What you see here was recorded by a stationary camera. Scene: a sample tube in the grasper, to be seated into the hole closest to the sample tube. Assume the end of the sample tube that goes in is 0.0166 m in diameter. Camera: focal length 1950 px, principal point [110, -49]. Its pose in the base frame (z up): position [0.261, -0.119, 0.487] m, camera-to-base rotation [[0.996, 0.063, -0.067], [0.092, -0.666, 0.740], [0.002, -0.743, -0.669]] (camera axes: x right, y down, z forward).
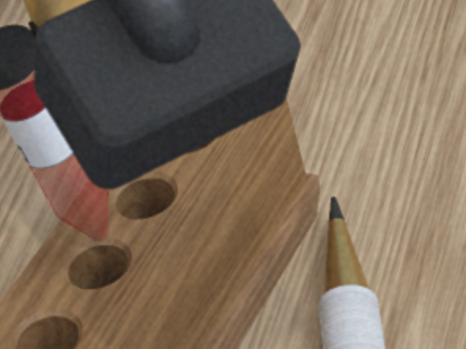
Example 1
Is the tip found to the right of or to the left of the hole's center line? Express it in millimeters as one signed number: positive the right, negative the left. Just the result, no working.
4
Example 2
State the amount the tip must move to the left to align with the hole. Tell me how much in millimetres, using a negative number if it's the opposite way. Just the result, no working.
4
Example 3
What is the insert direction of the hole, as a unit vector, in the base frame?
[0.26, -0.11, -0.96]
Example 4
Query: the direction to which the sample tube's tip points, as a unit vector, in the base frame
[0.38, -0.09, -0.92]
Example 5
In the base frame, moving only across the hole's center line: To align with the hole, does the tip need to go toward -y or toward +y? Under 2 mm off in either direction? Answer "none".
-y
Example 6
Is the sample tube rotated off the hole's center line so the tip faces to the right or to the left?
right
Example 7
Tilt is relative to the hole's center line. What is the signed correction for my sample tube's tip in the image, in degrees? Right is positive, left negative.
-8°
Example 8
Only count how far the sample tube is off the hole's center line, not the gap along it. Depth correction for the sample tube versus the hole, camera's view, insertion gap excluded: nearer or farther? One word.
nearer
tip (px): [100, 236]
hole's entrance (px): [96, 263]
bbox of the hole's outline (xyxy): [66, 241, 126, 285]
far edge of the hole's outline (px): [90, 243]
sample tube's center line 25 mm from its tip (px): [67, 174]
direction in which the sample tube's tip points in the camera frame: [0.37, 0.77, 0.52]
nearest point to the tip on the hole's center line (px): [90, 245]
